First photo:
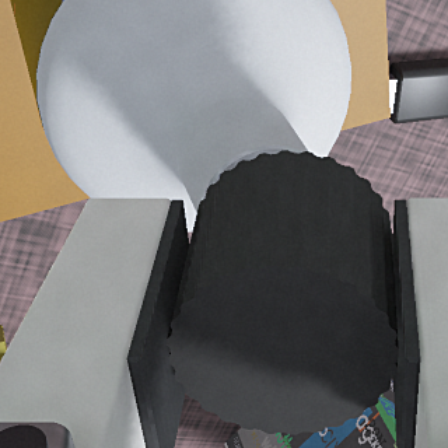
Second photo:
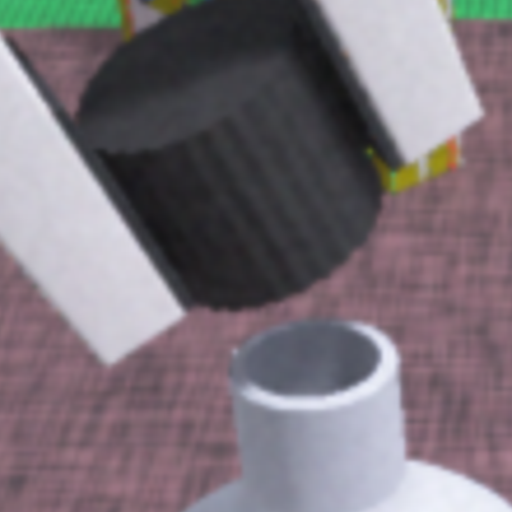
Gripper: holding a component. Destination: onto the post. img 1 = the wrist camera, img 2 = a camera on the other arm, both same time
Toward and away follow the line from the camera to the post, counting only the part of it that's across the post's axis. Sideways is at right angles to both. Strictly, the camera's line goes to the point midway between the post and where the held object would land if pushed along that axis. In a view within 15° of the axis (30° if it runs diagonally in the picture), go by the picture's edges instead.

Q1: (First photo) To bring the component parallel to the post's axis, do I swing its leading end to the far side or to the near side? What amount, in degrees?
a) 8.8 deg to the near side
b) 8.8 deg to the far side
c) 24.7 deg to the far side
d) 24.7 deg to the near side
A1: a
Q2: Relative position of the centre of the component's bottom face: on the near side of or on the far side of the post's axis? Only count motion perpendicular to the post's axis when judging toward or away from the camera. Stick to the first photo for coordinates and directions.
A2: near side
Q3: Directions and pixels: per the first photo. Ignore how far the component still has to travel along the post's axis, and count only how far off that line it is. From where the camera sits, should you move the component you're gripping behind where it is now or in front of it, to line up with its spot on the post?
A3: Behind
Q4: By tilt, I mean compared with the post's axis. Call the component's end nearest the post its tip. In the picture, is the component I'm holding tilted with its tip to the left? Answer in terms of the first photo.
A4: No
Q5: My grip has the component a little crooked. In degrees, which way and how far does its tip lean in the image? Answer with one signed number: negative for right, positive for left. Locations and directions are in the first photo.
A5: -19.8°
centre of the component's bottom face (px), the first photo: [293, 235]
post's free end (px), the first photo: [265, 204]
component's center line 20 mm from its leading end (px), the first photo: [284, 352]
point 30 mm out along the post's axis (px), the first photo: [349, 351]
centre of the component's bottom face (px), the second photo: [280, 230]
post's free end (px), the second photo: [312, 360]
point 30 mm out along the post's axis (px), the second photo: [282, 93]
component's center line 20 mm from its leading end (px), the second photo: [186, 76]
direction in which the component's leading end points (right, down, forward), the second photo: [0.36, 0.63, 0.68]
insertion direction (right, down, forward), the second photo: [0.03, 0.79, 0.61]
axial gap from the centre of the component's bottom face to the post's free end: 13.3 mm
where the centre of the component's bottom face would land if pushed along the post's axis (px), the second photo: [293, 342]
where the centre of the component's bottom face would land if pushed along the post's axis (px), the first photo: [260, 178]
